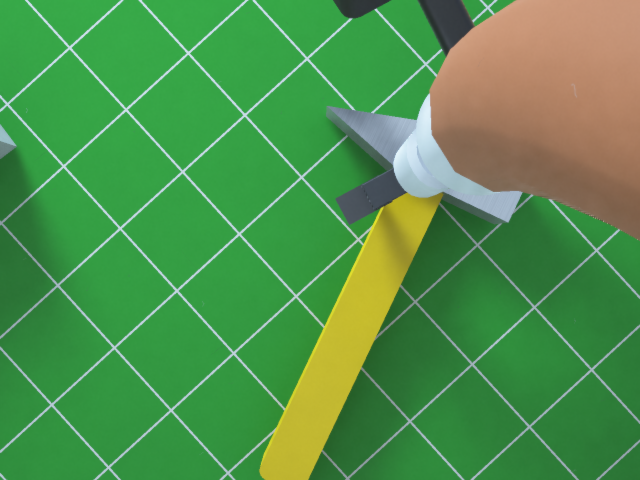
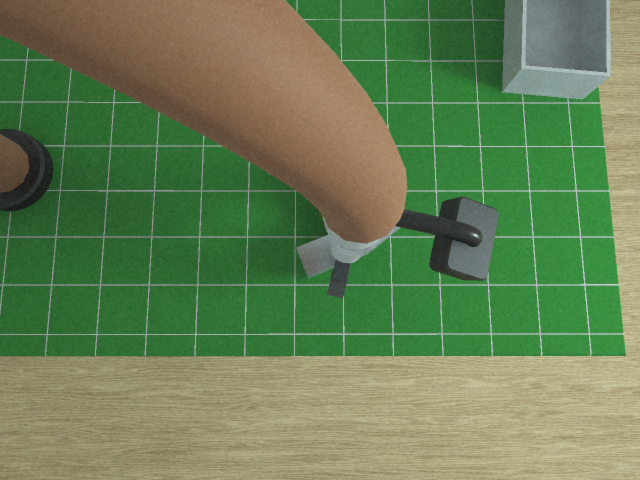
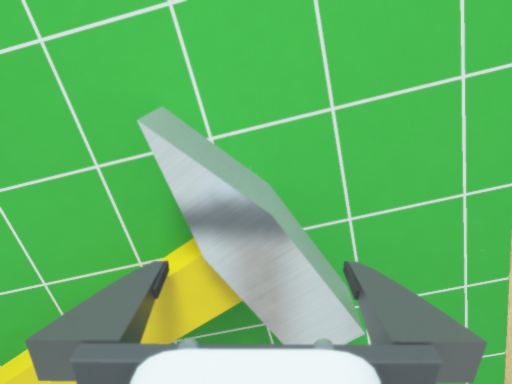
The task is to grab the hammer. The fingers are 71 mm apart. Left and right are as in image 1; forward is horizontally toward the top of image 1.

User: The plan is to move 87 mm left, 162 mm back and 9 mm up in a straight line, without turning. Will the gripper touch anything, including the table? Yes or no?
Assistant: Yes
